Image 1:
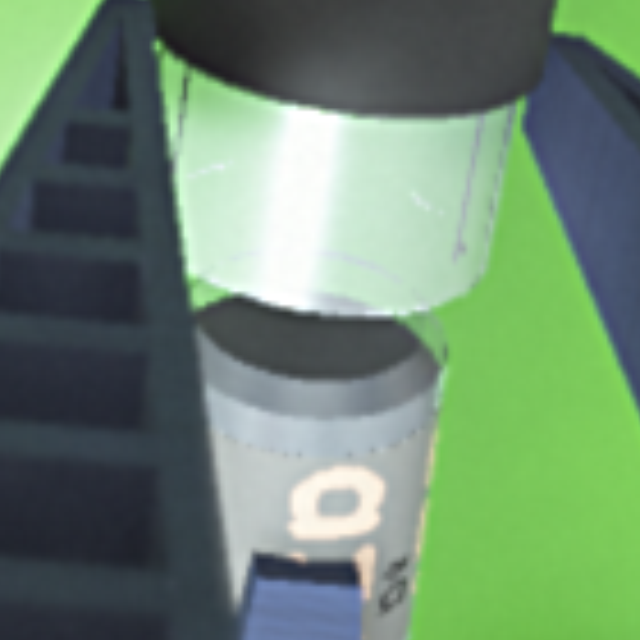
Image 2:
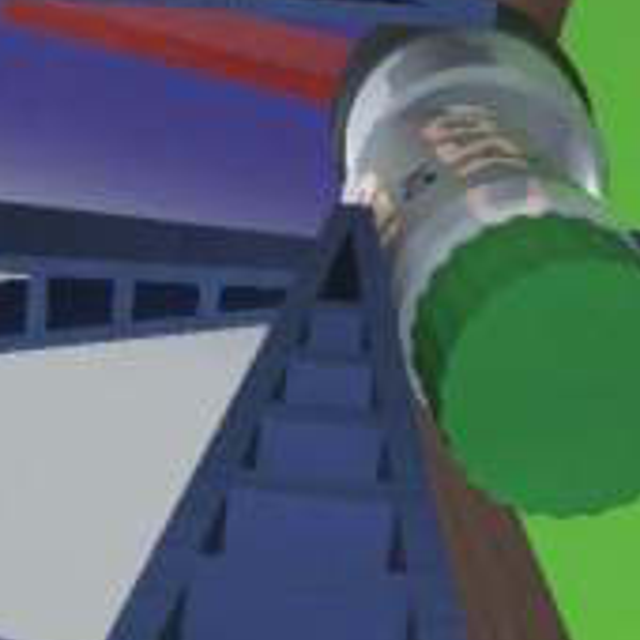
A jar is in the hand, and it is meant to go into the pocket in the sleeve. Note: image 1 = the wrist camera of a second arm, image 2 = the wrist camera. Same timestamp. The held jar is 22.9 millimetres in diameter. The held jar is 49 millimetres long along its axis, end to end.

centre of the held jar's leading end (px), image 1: (308,310)
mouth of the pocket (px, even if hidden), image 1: (311,230)
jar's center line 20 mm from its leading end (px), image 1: (289,502)
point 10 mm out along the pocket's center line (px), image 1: (294,336)
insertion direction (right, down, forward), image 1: [0.09, -0.94, -0.33]
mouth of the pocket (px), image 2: (480,190)
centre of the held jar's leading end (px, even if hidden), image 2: (443,203)
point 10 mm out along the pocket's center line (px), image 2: (491,223)
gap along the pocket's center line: 5 mm
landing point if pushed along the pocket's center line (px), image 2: (439,187)
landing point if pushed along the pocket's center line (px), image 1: (316,256)
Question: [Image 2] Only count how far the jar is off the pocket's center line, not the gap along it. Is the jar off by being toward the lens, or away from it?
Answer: Toward the lens, 2 mm.
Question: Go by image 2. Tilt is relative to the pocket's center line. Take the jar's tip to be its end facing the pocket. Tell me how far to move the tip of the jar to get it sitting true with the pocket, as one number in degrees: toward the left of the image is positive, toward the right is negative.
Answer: -7°
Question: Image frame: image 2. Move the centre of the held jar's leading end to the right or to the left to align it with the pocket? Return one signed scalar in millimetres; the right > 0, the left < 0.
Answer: 4
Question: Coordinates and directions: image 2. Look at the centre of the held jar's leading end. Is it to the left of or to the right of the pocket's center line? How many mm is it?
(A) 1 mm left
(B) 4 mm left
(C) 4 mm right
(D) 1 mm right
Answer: B
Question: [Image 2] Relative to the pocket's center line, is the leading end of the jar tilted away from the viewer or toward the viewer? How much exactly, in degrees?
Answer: away, 1 degree
